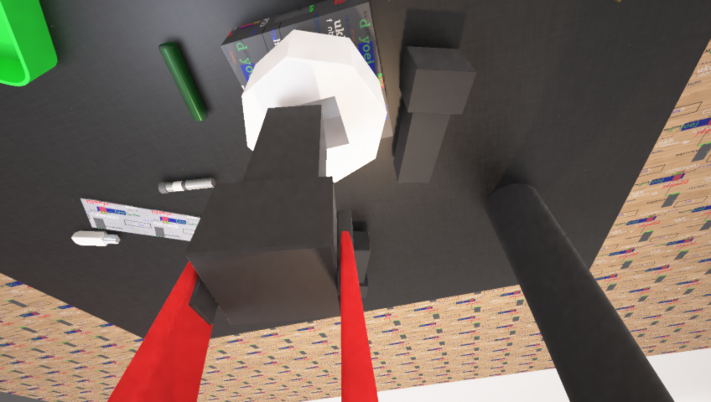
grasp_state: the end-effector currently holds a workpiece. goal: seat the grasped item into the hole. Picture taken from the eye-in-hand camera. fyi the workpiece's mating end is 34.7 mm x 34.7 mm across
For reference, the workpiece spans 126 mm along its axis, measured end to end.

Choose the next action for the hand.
Swing the workpiece's back end 4 degrees further from the camera, pivoting on its tip. Roll it 12 degrees anticlockwise, as seen from its back end. Move the workpiece 12 mm to the right. Then slide it straight in.

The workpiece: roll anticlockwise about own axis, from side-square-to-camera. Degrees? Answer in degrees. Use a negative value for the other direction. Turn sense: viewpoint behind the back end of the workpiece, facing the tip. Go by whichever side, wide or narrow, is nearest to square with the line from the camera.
17
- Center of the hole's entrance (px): (316, 127)
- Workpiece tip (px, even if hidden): (299, 129)
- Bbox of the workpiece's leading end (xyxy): [270, 105, 325, 151]
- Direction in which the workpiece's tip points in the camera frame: [-0.07, -0.66, 0.75]
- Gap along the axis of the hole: 7 mm
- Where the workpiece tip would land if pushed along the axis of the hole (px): (299, 123)
